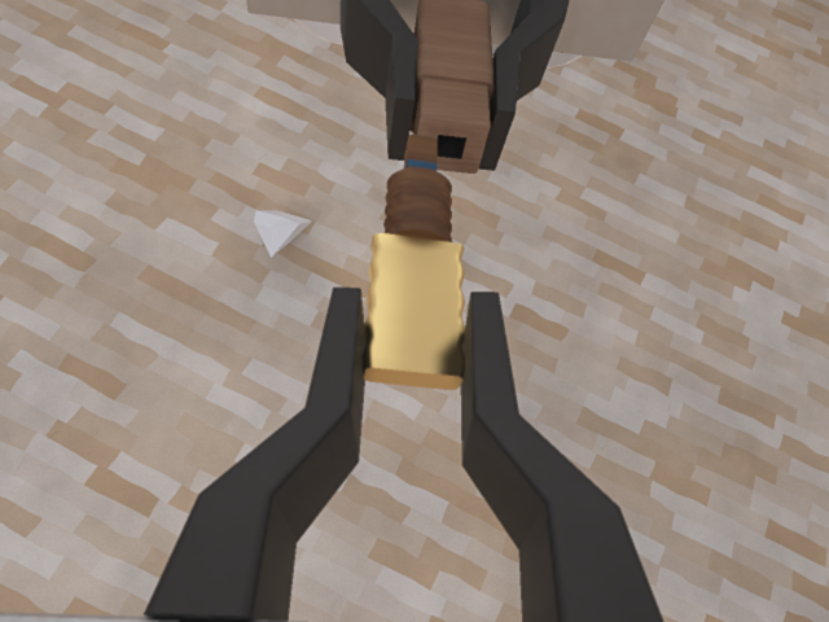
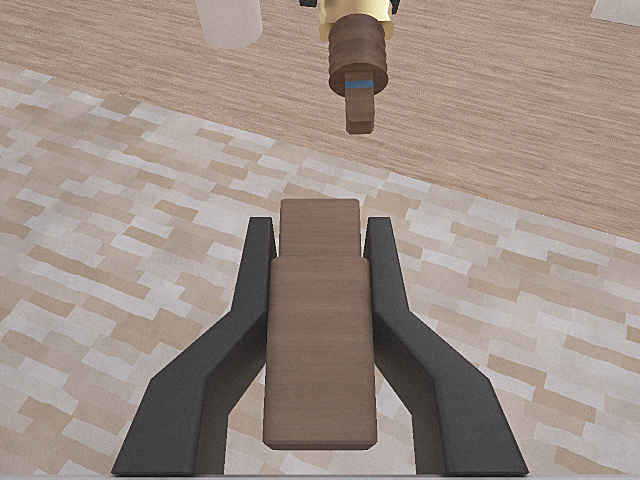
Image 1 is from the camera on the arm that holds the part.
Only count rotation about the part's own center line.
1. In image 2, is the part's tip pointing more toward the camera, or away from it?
Toward

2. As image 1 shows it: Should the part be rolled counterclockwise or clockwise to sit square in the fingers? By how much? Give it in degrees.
9° counterclockwise
